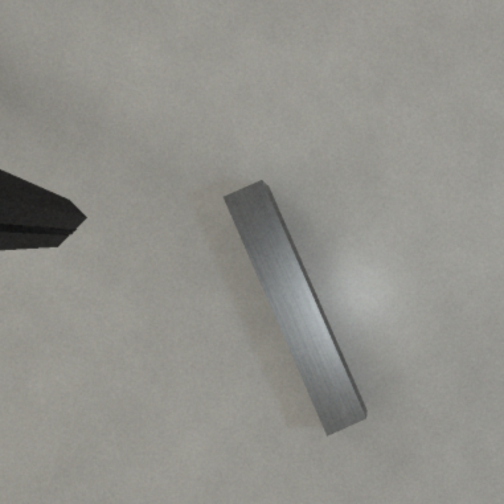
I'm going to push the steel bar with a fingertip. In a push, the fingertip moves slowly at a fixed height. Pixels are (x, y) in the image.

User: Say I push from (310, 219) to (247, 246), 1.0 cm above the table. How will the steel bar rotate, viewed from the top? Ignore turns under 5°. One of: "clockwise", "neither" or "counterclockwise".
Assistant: counterclockwise

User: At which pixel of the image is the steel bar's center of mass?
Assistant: (296, 306)
